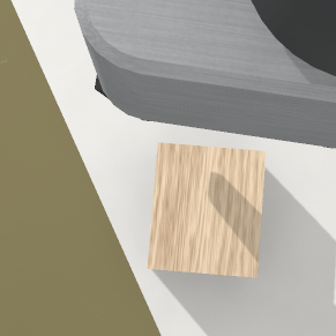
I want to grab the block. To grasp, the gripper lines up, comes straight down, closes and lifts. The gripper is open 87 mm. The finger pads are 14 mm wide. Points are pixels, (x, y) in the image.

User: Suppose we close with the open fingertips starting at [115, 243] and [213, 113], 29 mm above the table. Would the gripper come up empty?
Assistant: Yes
